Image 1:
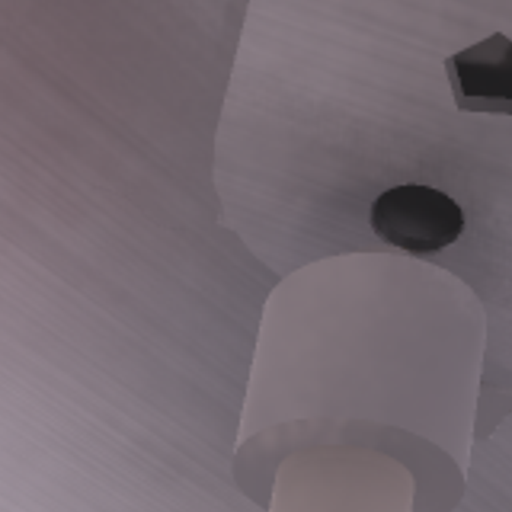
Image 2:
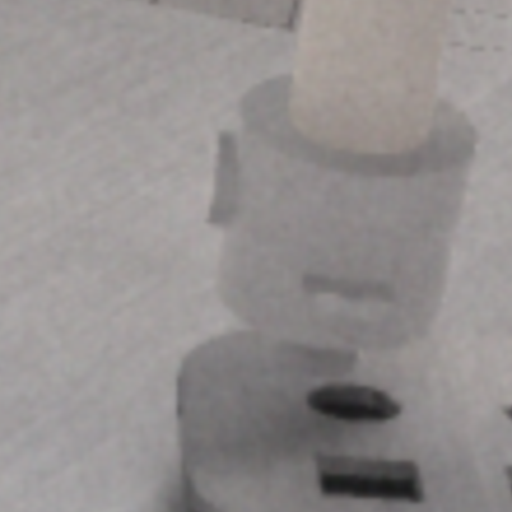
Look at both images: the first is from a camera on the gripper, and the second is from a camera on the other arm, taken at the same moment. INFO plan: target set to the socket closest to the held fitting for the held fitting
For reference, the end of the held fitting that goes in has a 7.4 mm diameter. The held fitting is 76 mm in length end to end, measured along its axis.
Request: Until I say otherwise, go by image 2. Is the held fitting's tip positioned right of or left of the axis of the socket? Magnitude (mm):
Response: 3.5 mm left
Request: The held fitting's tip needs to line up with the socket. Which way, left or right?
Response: Right
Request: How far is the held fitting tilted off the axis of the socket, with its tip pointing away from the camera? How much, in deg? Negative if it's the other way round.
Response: 8
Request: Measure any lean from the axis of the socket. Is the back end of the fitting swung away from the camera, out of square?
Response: No
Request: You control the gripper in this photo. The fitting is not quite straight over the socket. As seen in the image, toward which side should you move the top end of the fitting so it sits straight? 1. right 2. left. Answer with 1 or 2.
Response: 2
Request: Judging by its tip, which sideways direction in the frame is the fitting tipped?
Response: Left
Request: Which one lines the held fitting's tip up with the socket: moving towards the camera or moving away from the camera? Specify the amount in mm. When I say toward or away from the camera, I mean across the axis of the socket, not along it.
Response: 0.7 mm towards
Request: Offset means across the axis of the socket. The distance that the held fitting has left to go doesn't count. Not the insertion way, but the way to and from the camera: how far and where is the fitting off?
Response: 0.7 mm too far from the camera
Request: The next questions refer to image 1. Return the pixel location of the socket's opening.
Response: [416, 221]
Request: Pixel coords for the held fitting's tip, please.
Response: [380, 270]
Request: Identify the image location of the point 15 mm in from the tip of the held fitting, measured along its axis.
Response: [356, 410]
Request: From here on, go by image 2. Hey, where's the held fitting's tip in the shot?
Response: [317, 356]
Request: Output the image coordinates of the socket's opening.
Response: [353, 402]
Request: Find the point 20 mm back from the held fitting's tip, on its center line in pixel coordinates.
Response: [353, 145]
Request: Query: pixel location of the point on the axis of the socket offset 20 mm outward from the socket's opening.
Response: [381, 178]
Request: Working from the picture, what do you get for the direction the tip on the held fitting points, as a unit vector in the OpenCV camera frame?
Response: [-0.09, 0.84, 0.53]
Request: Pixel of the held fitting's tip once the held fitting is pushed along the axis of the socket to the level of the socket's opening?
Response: [312, 394]
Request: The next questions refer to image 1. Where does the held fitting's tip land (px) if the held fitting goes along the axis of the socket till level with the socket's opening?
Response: [392, 241]
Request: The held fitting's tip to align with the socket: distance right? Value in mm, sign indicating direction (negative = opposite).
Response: 1.4
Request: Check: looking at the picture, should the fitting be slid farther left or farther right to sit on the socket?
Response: Farther right
